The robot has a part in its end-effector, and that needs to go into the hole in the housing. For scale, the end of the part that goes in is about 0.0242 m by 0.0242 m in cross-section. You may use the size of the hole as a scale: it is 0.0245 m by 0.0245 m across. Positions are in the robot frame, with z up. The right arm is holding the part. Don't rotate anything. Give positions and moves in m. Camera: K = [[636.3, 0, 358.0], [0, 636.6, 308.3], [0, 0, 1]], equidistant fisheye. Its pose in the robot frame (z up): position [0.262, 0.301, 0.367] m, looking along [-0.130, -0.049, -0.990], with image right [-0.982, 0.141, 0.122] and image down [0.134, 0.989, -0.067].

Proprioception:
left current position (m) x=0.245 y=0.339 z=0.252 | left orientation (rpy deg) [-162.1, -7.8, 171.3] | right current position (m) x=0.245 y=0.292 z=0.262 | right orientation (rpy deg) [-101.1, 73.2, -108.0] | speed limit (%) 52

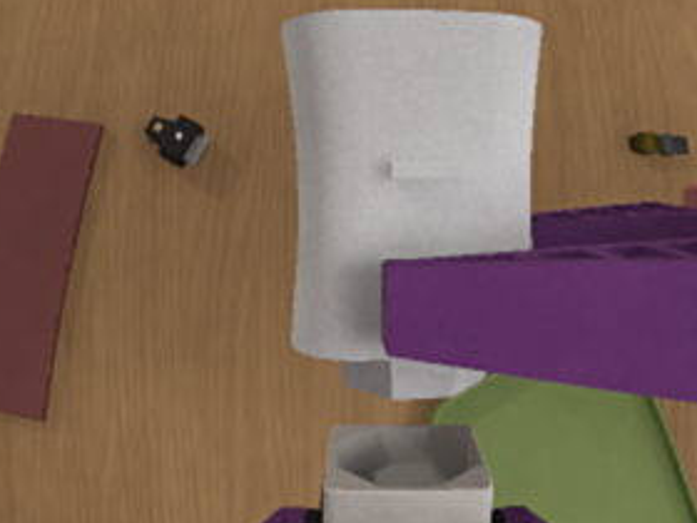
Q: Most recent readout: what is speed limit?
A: 52%
